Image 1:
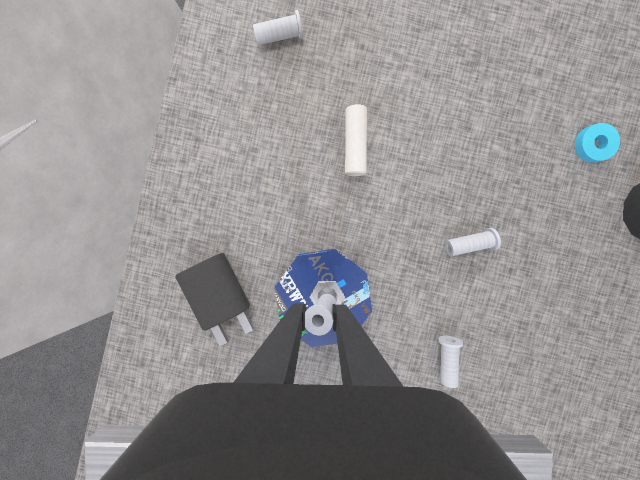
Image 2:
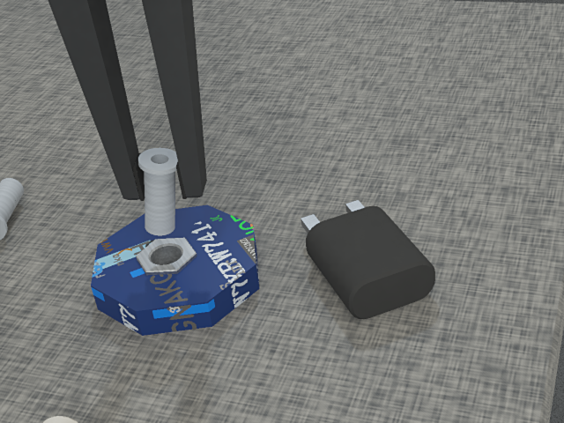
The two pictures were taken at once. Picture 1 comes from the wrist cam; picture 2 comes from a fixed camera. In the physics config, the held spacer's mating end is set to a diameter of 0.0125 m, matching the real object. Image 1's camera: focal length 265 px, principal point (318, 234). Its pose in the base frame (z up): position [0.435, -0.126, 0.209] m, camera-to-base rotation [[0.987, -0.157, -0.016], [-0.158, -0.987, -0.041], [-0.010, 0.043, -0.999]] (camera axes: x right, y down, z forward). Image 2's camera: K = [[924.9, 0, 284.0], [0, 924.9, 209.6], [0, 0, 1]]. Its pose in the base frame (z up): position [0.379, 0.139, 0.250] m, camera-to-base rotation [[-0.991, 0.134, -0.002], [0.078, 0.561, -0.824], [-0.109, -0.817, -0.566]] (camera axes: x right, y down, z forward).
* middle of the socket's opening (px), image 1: (327, 297)
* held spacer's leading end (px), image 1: (327, 302)
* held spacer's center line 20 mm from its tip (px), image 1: (322, 312)
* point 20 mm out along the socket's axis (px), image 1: (328, 305)
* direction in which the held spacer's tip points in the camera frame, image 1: [0.19, -0.04, 0.98]
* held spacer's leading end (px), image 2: (160, 226)
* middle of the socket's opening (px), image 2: (165, 254)
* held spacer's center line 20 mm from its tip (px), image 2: (159, 187)
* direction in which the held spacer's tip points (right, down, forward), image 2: [-0.07, 0.81, 0.58]
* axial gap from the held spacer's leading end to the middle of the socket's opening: 15 mm
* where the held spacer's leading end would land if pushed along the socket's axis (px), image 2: (166, 254)
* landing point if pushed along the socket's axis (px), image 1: (326, 296)

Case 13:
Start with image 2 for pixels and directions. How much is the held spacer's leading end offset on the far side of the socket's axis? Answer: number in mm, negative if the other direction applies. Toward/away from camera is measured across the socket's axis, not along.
0

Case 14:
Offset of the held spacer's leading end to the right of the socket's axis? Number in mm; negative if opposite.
0

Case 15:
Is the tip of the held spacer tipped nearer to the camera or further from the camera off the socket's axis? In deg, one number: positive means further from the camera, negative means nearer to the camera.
+3

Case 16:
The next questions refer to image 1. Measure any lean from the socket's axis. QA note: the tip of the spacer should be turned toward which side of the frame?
Left

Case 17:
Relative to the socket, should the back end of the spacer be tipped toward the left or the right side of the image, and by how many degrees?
Toward the right side, 10 degrees
